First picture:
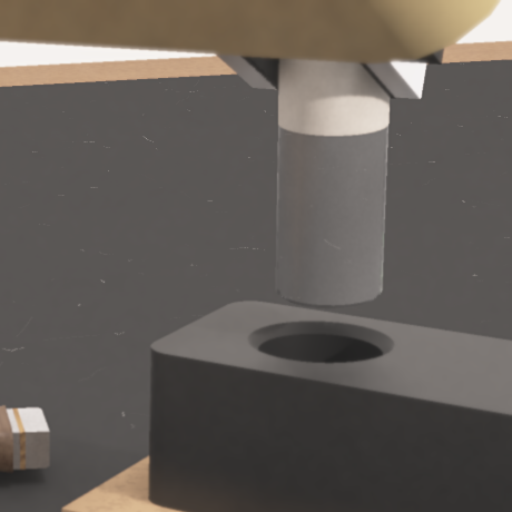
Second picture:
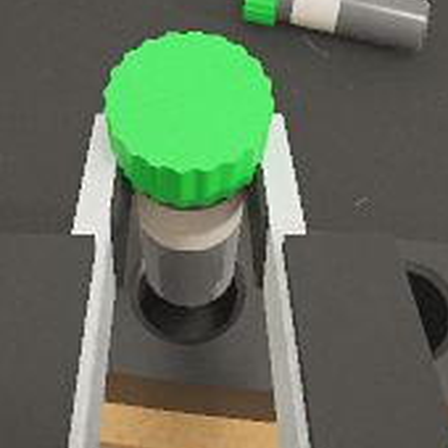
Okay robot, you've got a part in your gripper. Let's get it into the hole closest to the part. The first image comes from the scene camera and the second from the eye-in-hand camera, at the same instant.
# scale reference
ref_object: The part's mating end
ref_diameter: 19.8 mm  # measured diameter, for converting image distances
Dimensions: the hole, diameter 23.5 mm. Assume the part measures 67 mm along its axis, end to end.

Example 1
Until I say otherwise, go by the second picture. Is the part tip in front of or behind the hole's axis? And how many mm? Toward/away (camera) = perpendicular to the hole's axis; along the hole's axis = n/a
2.0 mm behind

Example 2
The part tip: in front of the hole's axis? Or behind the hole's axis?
behind

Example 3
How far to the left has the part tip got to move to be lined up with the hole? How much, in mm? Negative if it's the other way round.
0.5

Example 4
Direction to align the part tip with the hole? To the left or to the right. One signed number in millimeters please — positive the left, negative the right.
0.5

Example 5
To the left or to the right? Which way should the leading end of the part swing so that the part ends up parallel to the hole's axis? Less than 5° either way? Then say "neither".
neither

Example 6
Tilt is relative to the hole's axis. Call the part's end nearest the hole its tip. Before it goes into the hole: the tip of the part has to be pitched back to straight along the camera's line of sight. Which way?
Toward the lens

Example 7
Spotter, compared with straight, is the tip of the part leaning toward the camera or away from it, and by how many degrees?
Away from the camera, 3°

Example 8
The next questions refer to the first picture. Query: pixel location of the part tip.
[328, 293]

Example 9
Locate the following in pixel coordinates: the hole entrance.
[320, 341]

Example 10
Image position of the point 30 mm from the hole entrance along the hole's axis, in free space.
[327, 185]

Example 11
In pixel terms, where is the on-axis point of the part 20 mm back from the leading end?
[331, 190]

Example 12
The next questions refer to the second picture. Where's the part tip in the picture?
[189, 265]

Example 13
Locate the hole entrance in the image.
[187, 289]

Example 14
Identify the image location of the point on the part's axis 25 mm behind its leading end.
[189, 218]

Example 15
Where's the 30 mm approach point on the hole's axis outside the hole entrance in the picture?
[187, 230]

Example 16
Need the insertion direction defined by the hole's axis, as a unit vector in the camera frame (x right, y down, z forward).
[0.00, 0.55, 0.83]

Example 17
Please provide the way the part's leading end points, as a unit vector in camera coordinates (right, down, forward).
[0.00, 0.51, 0.86]

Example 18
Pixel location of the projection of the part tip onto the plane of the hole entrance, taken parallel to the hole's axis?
[189, 281]

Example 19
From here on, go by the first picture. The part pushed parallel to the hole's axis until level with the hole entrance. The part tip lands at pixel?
[326, 338]
